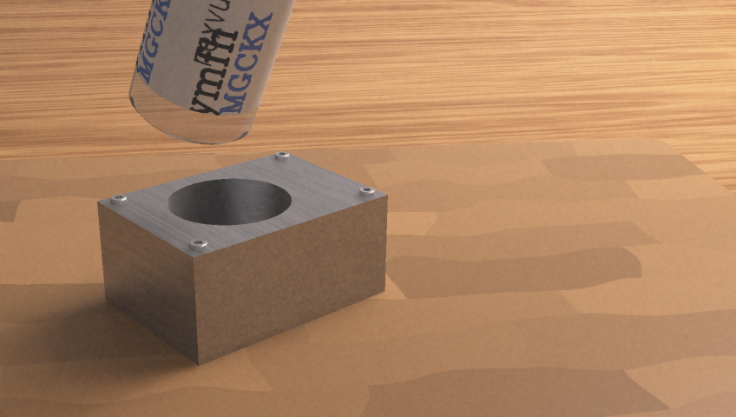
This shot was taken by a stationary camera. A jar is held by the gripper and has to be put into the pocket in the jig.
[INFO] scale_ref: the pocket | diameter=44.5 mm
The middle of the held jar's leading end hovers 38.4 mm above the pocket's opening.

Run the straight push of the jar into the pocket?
No. Tilt the jar's top 17° left and 14° farther from the camera, pivoting on its bottom. Shift the jar 12.1 mm right and 15.4 mm farther from the camera. Then push it straight in.
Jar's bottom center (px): [190, 111]
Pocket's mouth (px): [229, 200]
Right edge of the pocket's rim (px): [291, 198]
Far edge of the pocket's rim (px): [227, 178]
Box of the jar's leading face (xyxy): [134, 80, 245, 144]
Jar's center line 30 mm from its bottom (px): [214, 32]
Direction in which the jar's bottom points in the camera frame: [-0.34, 0.78, 0.53]
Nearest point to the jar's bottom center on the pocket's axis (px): [226, 97]
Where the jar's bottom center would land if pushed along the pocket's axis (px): [195, 218]
